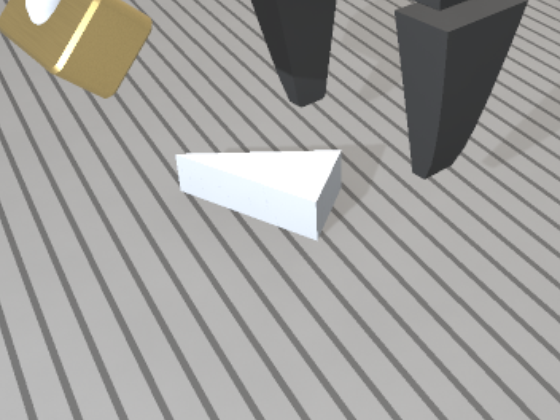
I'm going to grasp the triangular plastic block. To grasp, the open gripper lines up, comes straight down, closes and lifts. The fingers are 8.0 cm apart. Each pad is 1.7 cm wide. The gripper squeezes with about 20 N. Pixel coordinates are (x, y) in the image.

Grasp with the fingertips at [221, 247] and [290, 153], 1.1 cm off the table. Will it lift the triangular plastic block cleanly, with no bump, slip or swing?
Yes.
